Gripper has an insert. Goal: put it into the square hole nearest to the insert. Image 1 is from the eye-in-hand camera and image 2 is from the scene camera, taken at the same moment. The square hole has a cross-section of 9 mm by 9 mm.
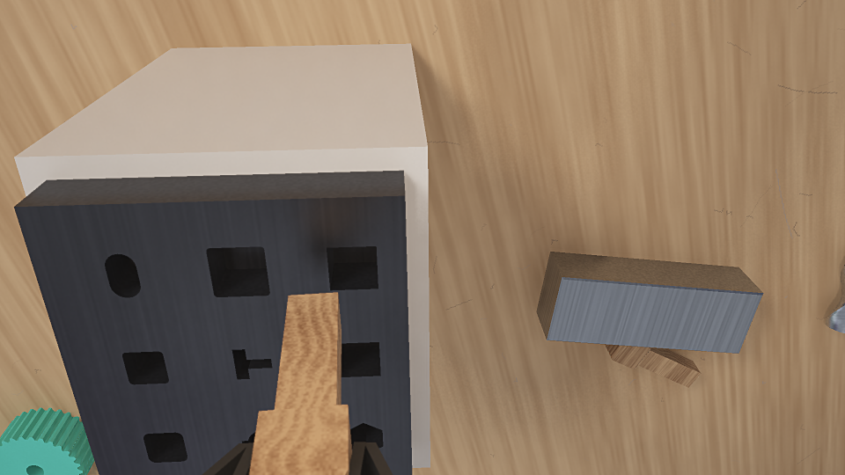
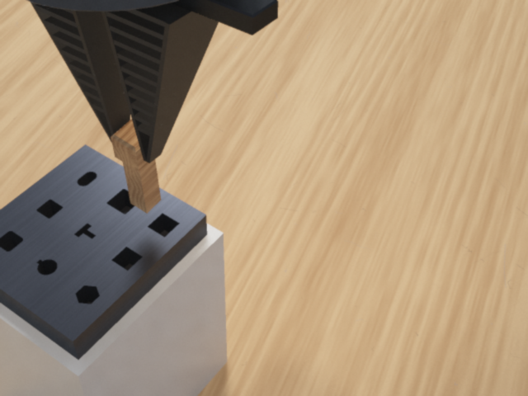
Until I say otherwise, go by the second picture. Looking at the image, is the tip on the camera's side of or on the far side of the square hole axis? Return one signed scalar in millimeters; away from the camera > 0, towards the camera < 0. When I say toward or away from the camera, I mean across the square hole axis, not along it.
2.9

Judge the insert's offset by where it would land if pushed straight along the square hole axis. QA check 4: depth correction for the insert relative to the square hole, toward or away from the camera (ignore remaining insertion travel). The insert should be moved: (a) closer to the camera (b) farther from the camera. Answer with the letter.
a

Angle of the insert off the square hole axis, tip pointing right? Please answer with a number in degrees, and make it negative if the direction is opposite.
1

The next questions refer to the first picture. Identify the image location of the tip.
[315, 312]

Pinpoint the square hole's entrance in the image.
[352, 268]

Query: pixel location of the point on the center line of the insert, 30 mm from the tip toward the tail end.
[306, 452]

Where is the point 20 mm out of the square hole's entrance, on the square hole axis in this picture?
[347, 331]

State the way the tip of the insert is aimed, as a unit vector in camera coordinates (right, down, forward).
[-0.10, -0.52, 0.85]

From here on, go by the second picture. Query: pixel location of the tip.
[146, 202]

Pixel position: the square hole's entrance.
[163, 225]

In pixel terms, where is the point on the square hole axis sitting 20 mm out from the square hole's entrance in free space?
[159, 189]

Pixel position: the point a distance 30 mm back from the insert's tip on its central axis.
[137, 150]

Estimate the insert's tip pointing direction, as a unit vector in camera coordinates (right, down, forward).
[-0.02, 0.61, 0.79]

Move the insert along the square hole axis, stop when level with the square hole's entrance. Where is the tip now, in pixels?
[148, 221]

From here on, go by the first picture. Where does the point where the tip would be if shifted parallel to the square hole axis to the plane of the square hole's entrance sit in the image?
[321, 279]

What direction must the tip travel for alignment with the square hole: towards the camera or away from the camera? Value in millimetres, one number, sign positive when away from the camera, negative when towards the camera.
-3.0

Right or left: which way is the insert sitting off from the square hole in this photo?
left

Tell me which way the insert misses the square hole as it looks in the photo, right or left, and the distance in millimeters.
Left, 5.4 millimeters
